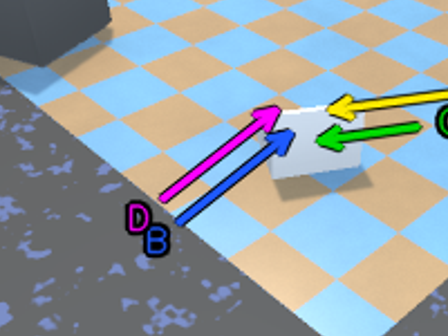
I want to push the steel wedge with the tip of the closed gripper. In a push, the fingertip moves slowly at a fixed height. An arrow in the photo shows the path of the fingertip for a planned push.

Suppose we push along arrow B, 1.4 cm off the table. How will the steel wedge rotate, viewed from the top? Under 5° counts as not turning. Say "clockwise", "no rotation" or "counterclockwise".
no rotation

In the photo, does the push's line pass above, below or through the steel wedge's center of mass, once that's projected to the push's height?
Through it

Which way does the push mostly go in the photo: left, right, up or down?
right
